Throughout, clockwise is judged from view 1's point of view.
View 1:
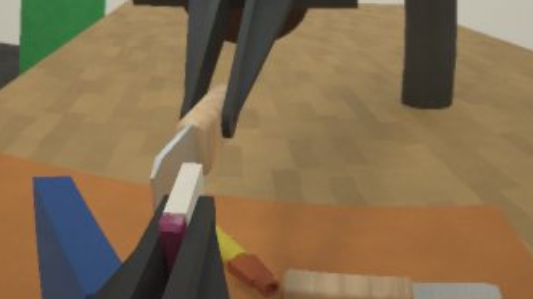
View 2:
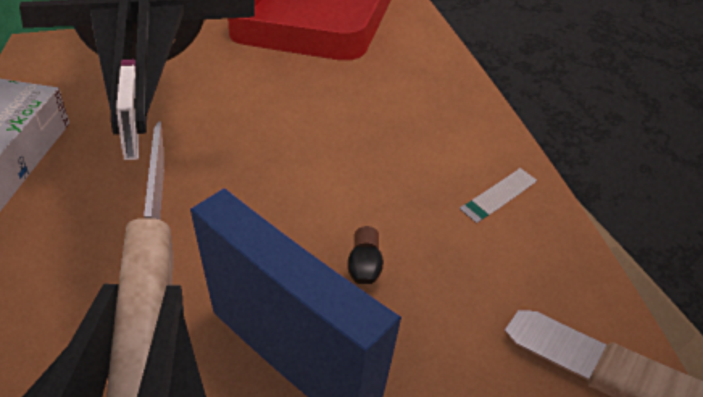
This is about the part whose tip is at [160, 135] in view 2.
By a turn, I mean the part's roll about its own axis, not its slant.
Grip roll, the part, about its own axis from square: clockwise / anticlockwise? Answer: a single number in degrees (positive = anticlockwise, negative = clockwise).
2
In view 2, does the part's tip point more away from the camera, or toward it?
Away
